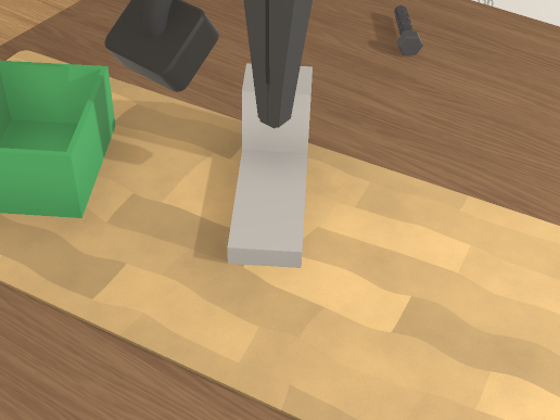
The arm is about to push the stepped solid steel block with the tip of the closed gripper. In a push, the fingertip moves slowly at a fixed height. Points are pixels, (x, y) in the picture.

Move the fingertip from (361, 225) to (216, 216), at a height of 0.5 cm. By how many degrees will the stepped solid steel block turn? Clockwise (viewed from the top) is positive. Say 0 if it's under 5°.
47
